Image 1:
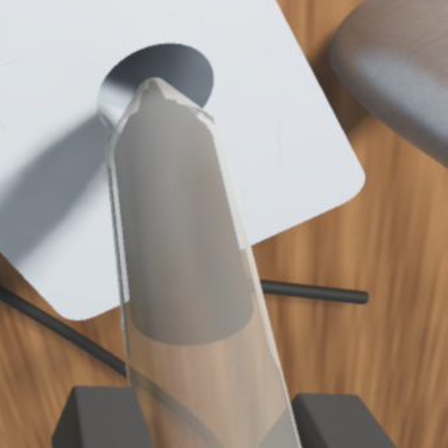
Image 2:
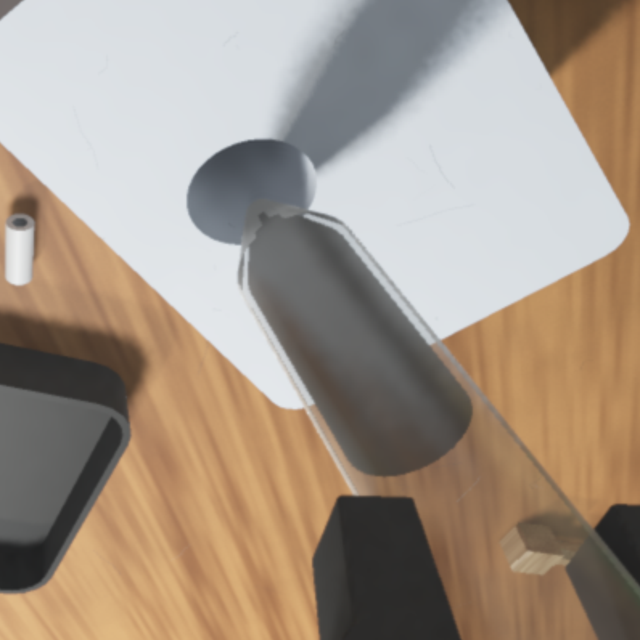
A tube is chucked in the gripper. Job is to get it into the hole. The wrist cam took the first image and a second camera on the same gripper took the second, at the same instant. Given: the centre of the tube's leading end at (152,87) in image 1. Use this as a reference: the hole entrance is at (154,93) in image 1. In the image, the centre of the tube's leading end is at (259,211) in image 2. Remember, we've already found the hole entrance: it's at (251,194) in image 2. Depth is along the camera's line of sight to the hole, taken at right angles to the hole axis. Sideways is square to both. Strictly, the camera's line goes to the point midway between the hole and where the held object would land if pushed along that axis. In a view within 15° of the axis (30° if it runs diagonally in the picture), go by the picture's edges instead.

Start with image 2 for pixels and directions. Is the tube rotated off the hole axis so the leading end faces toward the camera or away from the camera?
away
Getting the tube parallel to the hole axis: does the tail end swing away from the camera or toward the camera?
away
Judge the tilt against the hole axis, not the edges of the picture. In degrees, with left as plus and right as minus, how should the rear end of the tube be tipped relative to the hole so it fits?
+9°
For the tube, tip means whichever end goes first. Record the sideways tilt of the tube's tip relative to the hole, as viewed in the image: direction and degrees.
Left, 9°
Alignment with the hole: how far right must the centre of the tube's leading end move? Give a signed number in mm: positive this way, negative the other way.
-0.5
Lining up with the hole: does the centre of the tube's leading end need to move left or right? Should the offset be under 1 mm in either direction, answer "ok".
ok
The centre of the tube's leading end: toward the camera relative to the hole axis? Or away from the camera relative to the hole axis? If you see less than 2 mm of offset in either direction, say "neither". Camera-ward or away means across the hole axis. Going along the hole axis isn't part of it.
away
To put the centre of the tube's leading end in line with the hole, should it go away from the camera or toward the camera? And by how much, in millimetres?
toward, 3.0 mm
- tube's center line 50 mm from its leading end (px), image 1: (182,261)
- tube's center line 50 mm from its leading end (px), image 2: (372,377)
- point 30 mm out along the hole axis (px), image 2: (284,298)
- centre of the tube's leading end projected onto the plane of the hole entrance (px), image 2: (257,205)
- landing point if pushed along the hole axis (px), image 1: (149,83)
